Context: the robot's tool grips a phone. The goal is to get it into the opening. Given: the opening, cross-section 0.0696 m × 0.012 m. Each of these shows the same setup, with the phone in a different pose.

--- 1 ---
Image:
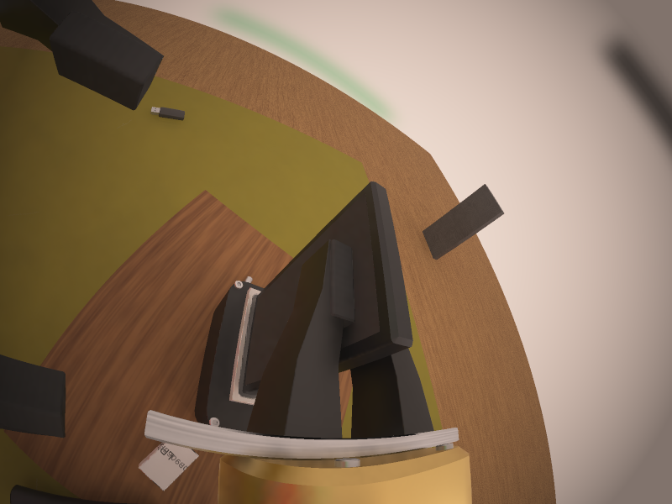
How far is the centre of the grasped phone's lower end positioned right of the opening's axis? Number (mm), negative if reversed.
0

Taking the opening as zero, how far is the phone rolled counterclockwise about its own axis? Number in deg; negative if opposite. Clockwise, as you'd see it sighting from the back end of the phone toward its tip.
0

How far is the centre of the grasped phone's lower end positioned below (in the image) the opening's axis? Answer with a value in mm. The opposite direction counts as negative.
0

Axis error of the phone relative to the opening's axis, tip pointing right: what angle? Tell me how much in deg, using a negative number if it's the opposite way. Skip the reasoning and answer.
0

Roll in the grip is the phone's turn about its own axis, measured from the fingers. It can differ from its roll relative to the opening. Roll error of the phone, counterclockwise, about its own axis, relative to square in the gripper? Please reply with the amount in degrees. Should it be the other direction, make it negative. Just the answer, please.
0

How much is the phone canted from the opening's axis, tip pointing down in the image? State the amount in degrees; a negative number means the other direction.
0

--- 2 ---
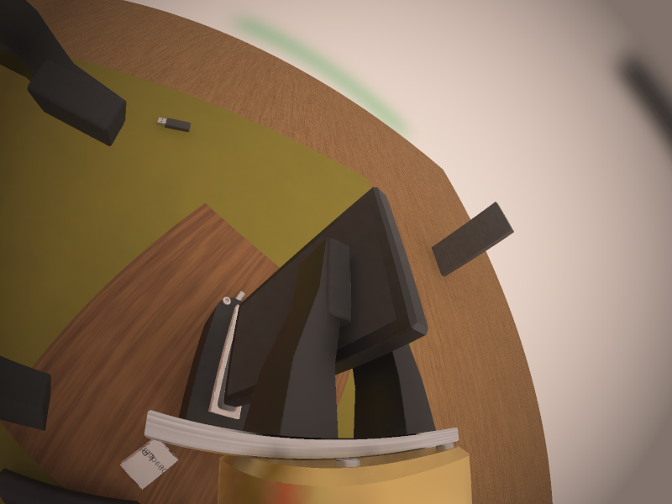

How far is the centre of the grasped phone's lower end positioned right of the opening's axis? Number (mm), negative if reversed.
-5

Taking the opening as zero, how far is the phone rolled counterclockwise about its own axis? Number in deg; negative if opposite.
+3

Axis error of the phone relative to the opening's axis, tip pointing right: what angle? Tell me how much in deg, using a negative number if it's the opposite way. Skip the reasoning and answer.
-7

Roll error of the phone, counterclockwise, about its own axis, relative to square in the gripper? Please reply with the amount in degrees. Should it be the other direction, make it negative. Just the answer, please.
-1

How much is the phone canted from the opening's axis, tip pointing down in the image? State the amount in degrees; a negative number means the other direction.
+6

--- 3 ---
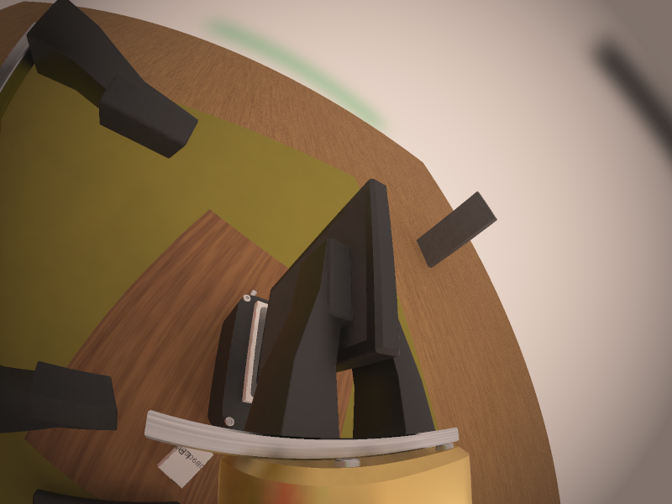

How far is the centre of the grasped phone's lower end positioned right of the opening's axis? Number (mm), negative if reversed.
-4

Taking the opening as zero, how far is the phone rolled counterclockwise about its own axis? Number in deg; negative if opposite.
0

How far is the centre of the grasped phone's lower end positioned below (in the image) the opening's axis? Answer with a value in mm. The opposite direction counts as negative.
-4

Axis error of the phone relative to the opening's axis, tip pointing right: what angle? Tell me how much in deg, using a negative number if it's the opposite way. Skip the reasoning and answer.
+5

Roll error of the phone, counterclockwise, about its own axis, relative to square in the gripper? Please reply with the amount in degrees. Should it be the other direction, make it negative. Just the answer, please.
0

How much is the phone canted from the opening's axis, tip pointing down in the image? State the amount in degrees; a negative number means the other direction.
-8
